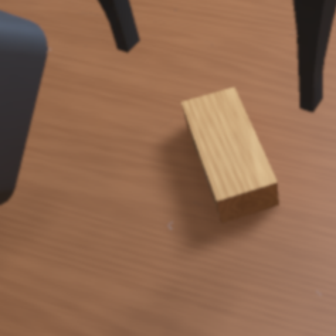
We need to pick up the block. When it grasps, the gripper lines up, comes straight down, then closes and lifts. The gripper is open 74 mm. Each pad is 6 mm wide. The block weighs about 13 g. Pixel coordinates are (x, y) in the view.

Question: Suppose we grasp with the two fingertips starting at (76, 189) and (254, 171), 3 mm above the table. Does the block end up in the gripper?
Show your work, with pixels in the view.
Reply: Way in: a finger hits the block at (265, 159).
Answer: No.
